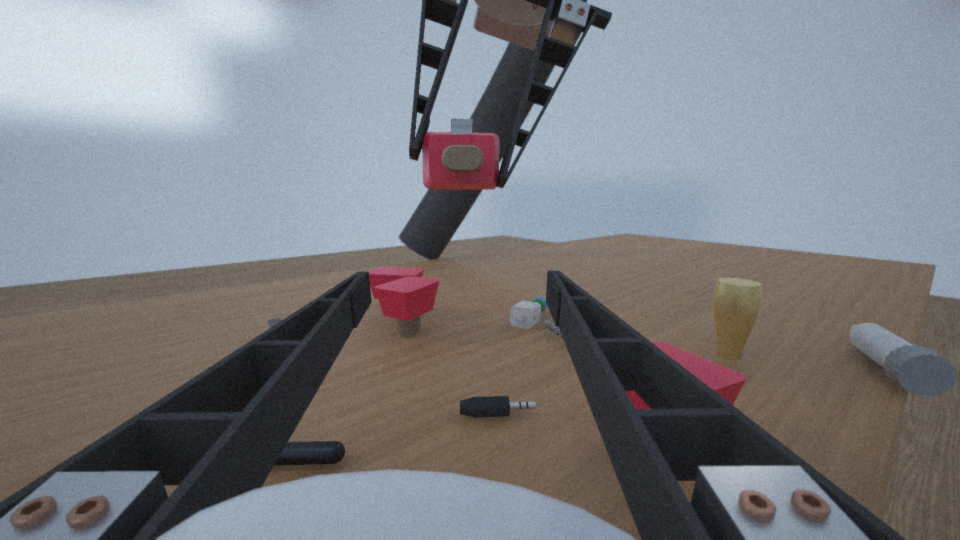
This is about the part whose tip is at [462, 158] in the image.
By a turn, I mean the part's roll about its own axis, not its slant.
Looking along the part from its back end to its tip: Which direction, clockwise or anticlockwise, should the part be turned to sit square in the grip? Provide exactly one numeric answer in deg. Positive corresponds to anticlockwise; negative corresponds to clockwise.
17

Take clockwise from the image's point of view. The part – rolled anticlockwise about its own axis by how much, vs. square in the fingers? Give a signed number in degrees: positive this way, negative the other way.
17
